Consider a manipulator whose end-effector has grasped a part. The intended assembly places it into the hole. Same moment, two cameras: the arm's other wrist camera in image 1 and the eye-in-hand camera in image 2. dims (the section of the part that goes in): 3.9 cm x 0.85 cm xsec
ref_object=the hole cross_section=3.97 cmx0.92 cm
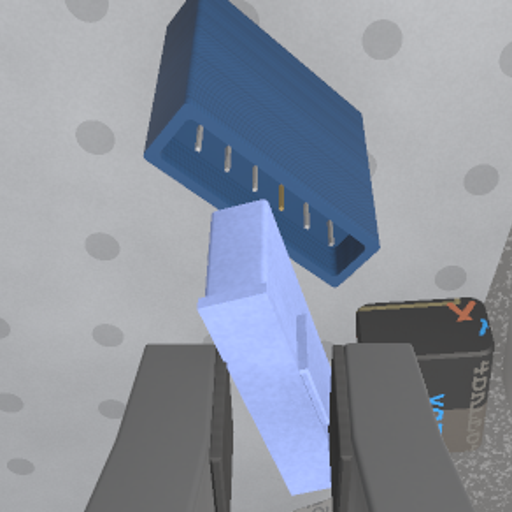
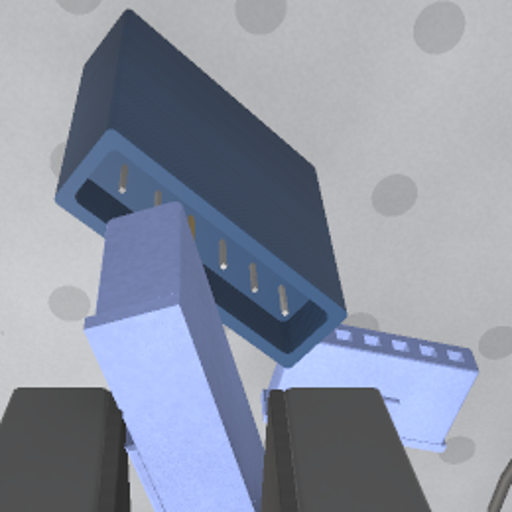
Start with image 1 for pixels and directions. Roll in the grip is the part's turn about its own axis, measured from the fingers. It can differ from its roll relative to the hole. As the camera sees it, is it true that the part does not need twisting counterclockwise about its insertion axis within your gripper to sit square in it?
Yes
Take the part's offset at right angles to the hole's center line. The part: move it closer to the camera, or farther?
Closer
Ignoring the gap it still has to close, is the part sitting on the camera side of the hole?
No
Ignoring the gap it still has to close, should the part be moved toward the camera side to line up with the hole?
Yes
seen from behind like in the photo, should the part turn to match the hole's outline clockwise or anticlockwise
anticlockwise
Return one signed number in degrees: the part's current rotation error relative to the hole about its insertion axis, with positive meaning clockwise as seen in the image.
33
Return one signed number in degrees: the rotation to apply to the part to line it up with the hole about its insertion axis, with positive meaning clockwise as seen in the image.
-33
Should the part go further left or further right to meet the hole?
left
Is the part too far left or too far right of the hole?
right
